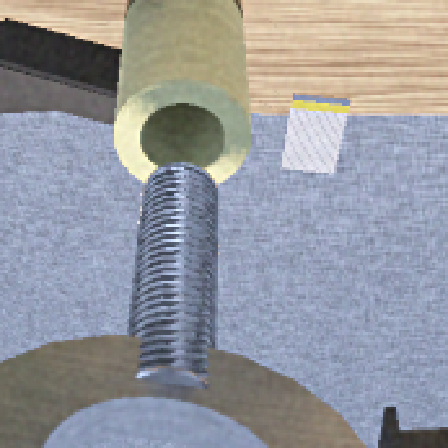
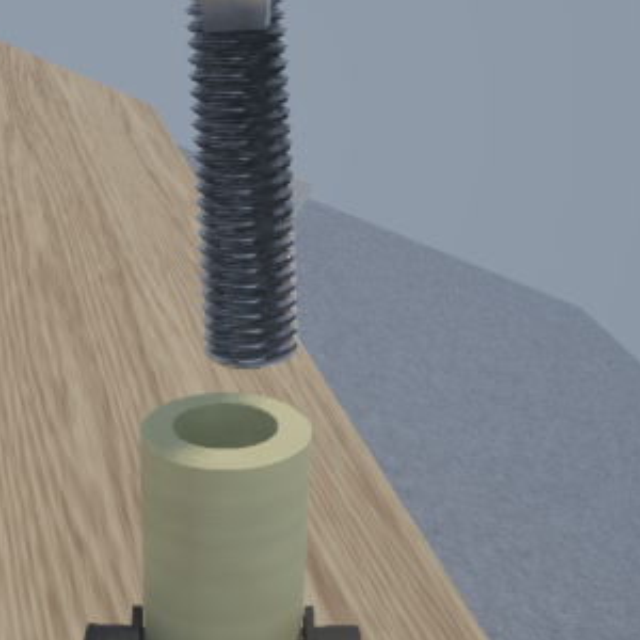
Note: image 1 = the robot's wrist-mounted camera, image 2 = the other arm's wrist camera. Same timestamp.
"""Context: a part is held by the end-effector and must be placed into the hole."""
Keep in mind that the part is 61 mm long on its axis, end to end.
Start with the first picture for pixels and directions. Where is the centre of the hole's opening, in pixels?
(182, 138)

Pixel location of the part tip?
(180, 192)

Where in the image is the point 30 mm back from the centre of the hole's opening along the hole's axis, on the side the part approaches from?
(179, 327)

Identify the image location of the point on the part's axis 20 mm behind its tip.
(173, 312)

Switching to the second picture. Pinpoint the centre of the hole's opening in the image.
(225, 425)

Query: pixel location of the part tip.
(251, 351)

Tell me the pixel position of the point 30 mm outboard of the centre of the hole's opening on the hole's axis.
(225, 74)

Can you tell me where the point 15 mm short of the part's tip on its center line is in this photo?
(243, 177)

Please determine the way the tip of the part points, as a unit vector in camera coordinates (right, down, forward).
[0.06, 0.98, 0.18]

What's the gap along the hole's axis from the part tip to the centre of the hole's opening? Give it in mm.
6.8 mm

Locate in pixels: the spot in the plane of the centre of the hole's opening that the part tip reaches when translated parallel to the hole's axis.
(250, 424)

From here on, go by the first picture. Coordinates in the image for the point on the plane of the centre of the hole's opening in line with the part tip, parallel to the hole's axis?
(181, 155)

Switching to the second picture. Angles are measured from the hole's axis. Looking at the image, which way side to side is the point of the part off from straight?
Right

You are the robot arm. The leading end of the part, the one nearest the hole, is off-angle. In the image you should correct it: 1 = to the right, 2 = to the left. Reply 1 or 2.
2

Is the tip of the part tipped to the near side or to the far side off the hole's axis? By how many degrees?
Far side, 2°

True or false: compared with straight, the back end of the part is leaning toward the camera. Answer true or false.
true

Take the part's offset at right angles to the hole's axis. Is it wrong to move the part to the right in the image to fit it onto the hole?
Yes

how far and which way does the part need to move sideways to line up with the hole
2.1 mm left

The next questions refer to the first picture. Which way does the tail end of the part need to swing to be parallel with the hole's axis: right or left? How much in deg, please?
Right, 1°

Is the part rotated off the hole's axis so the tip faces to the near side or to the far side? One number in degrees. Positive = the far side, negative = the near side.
3

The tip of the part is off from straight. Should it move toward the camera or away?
toward
